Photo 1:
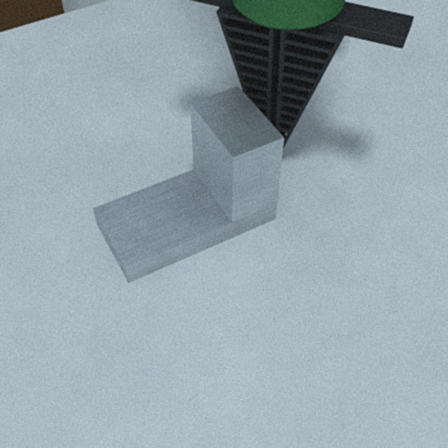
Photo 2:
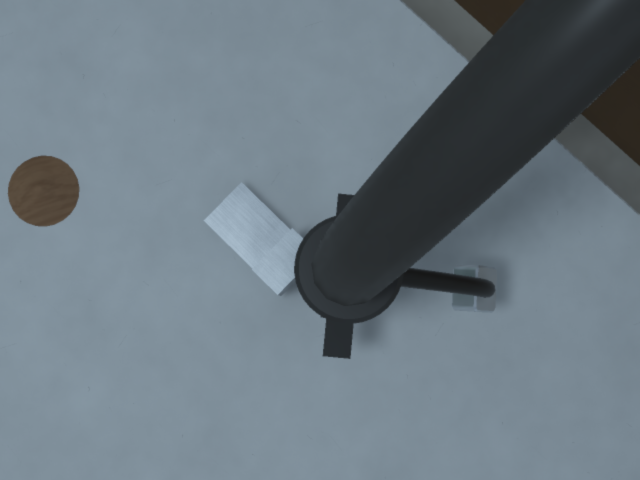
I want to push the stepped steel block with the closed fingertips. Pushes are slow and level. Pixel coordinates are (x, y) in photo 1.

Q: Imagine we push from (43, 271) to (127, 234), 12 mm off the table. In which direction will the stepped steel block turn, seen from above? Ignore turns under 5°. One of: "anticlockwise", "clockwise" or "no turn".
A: no turn
